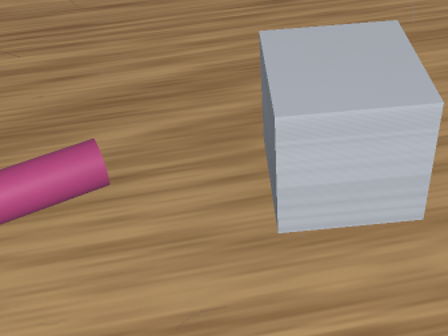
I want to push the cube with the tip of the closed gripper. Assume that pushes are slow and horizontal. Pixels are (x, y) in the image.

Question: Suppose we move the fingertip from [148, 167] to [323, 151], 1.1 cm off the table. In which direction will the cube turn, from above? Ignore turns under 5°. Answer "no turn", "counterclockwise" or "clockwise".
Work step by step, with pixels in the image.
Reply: In the image, it goes mostly right.
The center of mass is at [339, 123]. Projected to the push's height, it's at [338, 150].
The push's line passes through the center of mass.
Pushing right, through the center of mass, slides it with almost no turn.
Answer: no turn
